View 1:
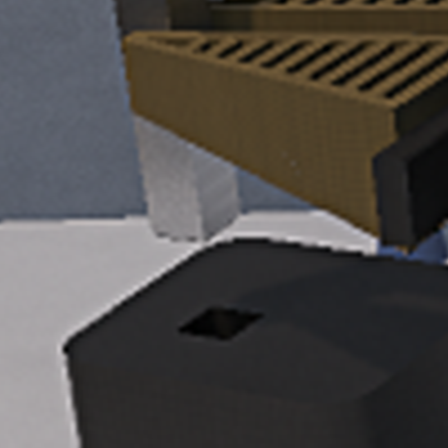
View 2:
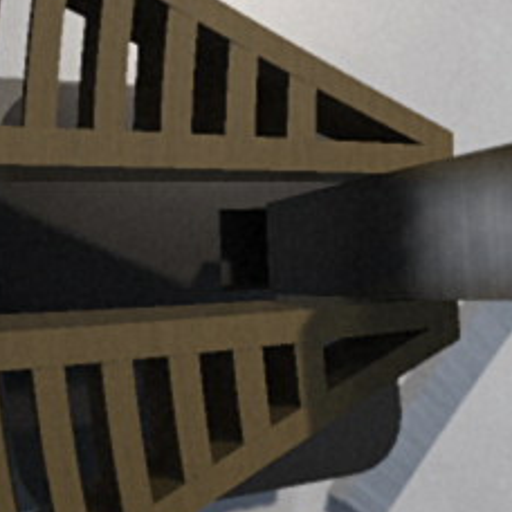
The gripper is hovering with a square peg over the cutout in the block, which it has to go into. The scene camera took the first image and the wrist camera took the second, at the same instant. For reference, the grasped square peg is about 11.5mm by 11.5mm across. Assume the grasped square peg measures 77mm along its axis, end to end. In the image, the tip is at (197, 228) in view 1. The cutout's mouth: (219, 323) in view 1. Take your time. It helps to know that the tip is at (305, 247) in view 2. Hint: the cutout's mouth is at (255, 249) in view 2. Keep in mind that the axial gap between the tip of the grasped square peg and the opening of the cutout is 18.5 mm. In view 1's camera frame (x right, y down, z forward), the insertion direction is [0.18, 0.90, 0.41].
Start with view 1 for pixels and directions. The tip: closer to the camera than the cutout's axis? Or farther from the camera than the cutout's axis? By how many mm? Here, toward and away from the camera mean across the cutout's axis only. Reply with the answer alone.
farther, 1 mm

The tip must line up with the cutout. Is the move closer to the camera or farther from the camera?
closer

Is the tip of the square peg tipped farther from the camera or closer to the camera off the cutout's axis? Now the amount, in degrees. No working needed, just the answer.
farther, 1°

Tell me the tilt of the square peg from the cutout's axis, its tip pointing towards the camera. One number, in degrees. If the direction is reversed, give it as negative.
-1
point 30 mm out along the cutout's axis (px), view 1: (198, 170)
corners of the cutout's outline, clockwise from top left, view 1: (173, 331), (211, 305), (265, 314), (227, 341)
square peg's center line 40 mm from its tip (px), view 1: (164, 20)
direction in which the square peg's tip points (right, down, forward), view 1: [0.20, 0.88, 0.42]
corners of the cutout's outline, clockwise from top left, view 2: (218, 208), (289, 207), (292, 287), (222, 291)
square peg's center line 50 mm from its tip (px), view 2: (489, 229)
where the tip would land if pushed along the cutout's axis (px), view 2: (267, 247)
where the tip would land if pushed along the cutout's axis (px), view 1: (210, 322)
